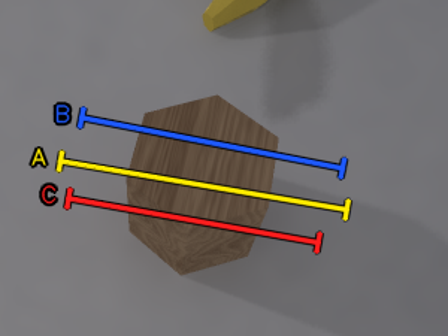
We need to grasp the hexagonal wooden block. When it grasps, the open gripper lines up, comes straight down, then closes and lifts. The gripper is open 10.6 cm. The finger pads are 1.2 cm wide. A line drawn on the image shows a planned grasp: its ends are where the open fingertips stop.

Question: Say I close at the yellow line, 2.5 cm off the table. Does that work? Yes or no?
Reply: Yes
